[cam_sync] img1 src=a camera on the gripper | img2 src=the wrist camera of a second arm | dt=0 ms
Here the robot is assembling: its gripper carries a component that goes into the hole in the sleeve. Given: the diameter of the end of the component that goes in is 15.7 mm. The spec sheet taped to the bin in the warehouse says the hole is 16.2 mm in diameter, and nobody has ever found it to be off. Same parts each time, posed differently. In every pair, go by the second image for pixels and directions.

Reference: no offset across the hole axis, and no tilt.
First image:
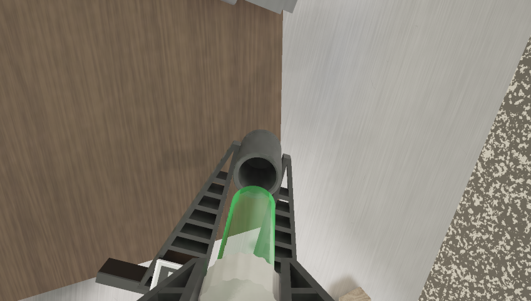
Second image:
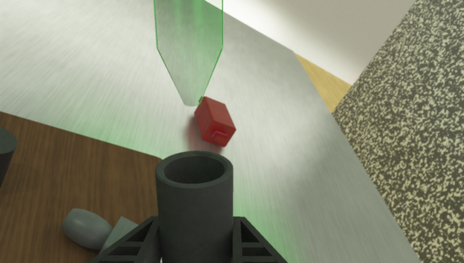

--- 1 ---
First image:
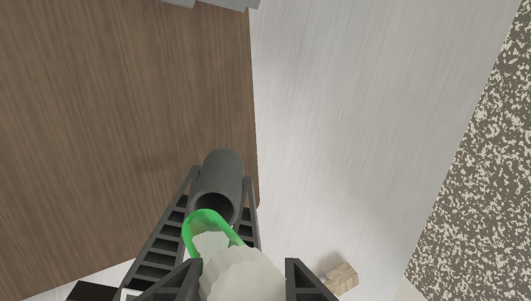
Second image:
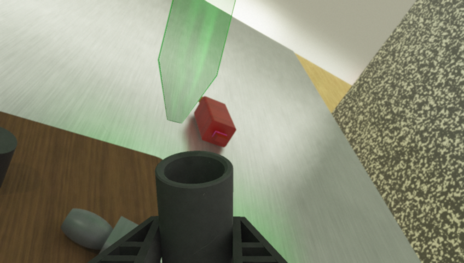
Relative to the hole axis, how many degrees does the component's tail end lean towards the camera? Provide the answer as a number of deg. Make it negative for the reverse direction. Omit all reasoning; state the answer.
-20

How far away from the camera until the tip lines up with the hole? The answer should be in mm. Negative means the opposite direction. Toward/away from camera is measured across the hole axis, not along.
-2.3

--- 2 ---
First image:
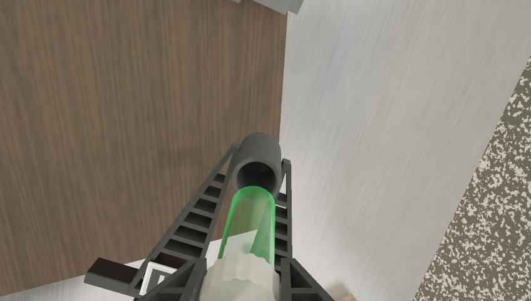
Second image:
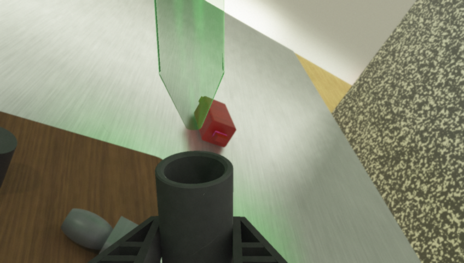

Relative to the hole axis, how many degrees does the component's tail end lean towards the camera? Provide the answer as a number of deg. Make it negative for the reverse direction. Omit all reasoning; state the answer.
0

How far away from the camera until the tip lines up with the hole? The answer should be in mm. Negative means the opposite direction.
0.1

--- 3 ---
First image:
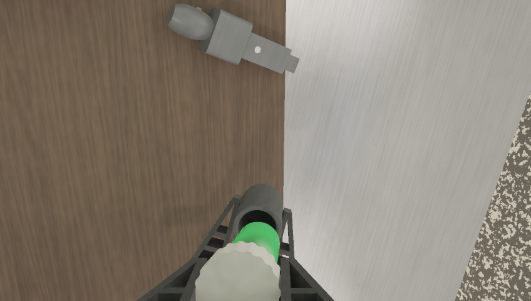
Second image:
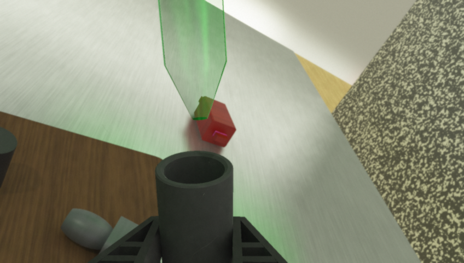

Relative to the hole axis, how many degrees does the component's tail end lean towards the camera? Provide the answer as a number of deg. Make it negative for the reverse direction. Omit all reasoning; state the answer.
-10

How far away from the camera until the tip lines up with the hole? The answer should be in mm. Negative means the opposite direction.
-1.6
